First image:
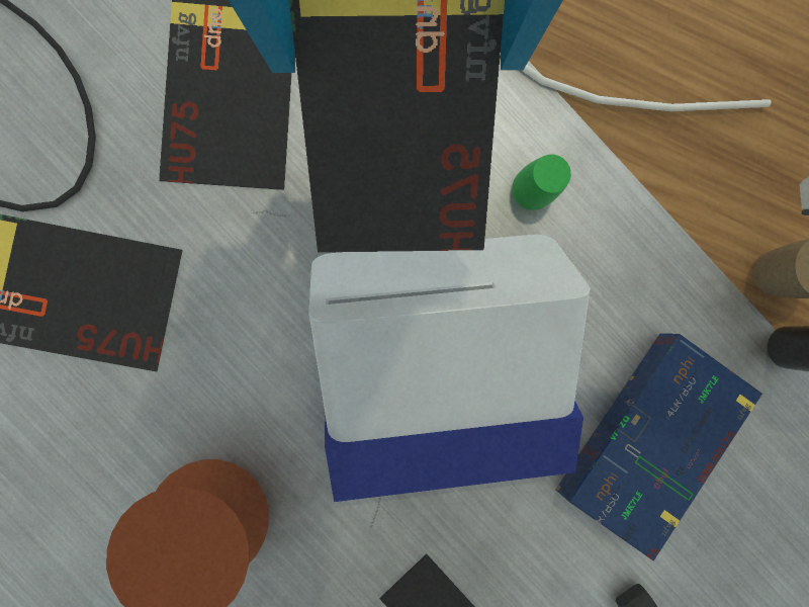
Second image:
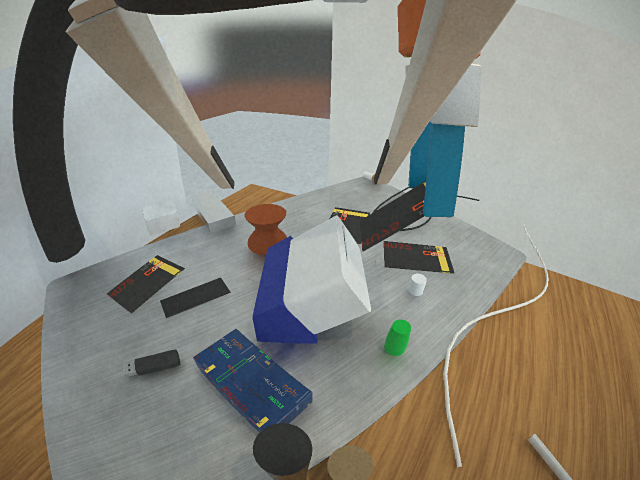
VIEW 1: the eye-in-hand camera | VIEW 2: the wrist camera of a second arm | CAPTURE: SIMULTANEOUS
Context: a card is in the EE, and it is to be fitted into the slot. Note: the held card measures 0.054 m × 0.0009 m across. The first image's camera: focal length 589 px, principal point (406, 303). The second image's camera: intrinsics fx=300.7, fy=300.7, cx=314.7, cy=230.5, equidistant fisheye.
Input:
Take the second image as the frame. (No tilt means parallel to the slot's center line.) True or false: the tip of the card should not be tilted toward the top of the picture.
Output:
False

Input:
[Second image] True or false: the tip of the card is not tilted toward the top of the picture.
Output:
True

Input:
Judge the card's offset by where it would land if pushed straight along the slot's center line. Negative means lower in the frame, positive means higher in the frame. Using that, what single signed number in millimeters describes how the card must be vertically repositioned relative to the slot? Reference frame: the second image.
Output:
+1 mm

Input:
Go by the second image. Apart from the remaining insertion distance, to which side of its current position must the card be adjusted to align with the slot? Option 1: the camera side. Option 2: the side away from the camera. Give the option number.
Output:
1

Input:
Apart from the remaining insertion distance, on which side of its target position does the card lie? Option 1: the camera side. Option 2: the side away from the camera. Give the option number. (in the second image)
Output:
2

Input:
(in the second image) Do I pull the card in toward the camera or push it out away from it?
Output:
Pull it in toward the camera, 3 mm.

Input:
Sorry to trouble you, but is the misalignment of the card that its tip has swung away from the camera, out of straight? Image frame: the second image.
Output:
Yes
